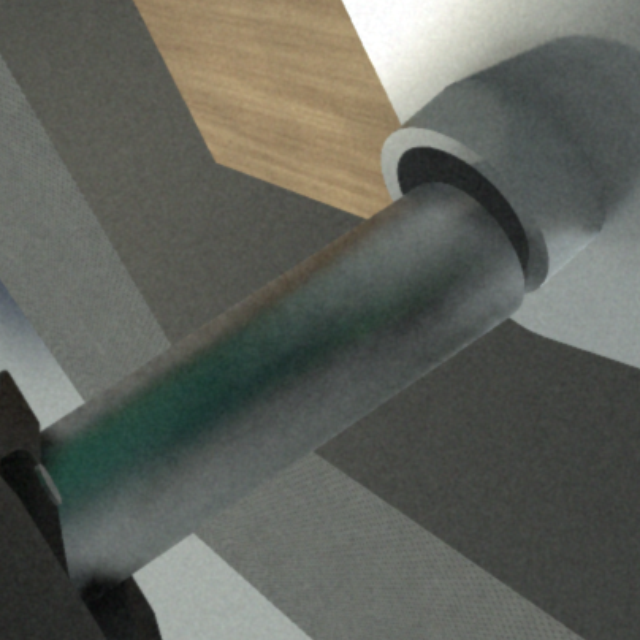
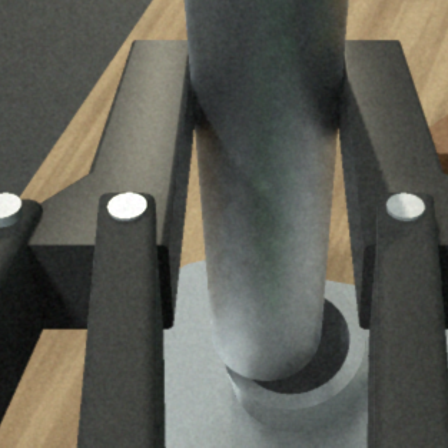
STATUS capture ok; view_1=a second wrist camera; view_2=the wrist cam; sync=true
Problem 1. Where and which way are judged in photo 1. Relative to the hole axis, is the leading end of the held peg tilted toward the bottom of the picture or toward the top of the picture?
down
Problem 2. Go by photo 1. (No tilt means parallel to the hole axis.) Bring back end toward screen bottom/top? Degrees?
Toward screen bottom, 7.2°
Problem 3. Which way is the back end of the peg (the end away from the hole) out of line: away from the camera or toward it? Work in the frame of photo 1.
Toward it
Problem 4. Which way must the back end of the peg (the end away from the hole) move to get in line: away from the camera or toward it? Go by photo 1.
Away from the camera
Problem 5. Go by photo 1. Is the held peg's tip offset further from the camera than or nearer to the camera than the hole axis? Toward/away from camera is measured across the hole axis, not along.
further
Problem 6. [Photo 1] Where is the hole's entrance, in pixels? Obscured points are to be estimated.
(460, 213)
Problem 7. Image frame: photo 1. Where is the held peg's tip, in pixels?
(463, 251)
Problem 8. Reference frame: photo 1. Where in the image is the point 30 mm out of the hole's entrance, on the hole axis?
(309, 345)
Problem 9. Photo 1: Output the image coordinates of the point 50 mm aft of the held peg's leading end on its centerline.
(189, 433)
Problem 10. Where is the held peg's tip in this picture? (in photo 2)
(266, 329)
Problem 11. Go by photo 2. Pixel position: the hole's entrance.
(293, 340)
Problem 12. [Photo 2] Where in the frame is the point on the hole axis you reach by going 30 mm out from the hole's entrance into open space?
(274, 264)
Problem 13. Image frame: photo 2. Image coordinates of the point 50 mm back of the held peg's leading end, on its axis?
(266, 191)
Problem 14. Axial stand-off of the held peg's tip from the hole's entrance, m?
0.0018 m
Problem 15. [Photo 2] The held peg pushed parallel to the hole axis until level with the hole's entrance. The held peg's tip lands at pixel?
(267, 333)
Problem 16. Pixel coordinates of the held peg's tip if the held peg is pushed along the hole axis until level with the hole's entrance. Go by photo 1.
(471, 243)
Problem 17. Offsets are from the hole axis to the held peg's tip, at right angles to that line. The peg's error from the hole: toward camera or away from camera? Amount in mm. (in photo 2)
Away from camera, 3.3 mm.
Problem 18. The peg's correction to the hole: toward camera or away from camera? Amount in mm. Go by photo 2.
Toward camera, 3.3 mm.
